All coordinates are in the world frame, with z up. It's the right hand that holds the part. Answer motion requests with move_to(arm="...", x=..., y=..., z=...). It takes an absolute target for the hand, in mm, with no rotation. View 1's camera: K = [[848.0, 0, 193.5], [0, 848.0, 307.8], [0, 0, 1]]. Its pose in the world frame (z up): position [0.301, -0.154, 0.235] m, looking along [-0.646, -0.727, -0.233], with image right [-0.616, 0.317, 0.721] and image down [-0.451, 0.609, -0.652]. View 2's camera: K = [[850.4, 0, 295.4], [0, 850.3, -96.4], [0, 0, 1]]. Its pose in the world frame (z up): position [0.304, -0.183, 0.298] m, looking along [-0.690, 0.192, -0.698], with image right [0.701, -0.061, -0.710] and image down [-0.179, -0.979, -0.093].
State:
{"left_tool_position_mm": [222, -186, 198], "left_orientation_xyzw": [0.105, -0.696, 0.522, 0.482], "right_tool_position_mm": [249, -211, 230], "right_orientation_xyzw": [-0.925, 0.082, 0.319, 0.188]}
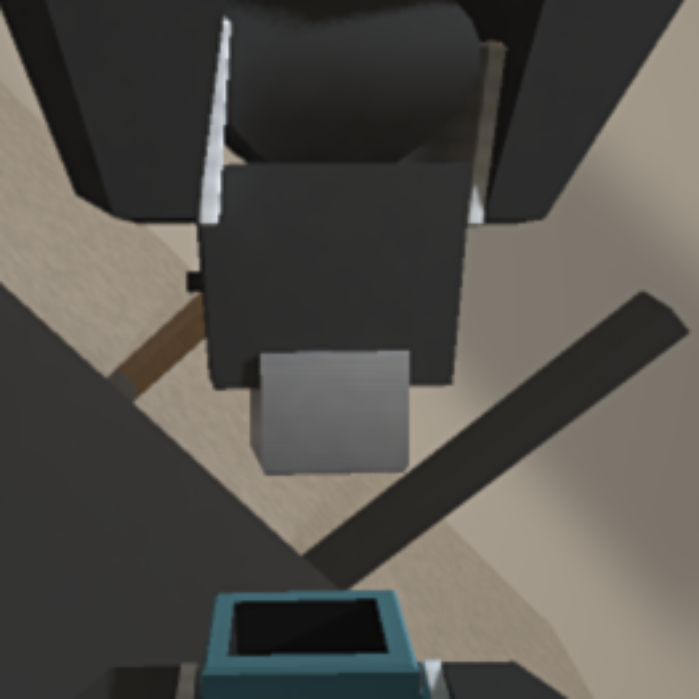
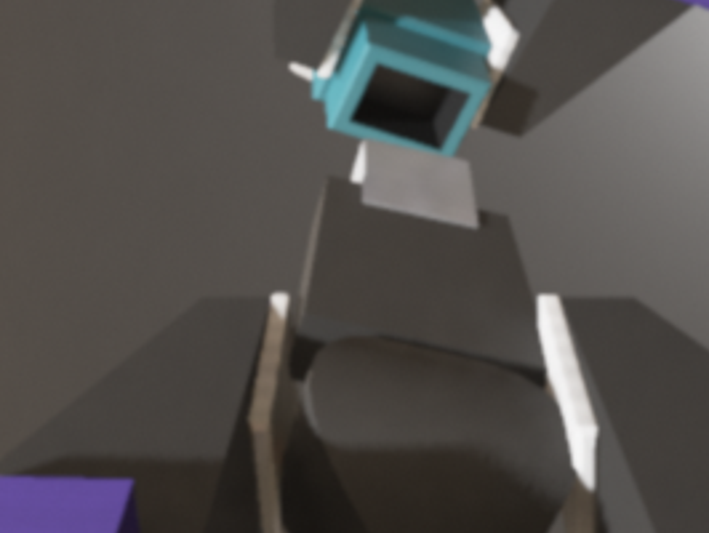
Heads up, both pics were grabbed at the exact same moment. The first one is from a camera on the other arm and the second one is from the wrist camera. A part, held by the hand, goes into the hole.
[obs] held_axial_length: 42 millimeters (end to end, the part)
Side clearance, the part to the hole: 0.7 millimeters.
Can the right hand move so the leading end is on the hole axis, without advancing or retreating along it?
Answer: move_to(arm="right", x=250, y=-212, z=228)
